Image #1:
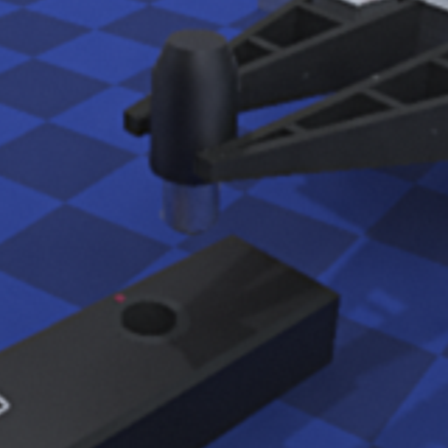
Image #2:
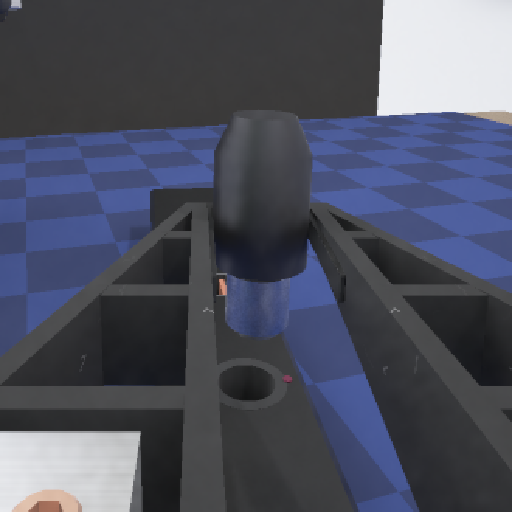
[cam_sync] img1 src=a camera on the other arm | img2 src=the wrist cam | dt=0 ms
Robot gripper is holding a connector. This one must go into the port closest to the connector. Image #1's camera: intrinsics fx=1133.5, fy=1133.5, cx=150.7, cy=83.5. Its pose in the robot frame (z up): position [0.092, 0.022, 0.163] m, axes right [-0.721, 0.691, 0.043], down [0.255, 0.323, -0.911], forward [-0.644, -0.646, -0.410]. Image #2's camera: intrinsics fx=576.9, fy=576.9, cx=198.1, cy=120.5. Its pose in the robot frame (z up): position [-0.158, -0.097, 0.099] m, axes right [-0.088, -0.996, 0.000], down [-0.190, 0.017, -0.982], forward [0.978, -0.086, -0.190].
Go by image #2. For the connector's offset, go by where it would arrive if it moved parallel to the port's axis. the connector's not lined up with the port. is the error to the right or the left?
to the right
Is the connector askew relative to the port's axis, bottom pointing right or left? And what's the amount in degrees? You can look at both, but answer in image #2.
1° left
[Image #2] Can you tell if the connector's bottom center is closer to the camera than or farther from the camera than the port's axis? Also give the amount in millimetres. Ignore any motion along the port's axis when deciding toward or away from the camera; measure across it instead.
10.4 mm closer
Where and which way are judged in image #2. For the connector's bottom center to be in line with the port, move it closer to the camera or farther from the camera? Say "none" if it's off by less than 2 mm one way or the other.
Farther
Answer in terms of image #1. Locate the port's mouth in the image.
(148, 318)
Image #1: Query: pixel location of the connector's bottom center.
(189, 224)
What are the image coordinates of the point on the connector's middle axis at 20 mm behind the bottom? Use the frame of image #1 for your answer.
(193, 138)
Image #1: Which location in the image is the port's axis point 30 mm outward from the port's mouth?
(155, 194)
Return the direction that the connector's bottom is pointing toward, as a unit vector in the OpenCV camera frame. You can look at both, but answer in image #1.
[-0.02, 0.91, 0.40]
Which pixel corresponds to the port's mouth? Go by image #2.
(246, 382)
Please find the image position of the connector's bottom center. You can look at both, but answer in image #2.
(256, 328)
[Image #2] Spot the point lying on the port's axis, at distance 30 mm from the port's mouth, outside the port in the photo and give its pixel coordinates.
(248, 252)
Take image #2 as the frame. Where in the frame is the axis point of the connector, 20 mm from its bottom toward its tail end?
(260, 229)
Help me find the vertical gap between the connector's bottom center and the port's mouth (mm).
19.1
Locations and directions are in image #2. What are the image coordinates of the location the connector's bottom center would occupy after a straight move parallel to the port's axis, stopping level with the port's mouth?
(254, 416)
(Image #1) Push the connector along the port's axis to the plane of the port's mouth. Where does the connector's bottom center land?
(184, 300)
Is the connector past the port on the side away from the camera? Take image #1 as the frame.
Yes
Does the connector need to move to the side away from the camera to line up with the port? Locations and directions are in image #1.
No
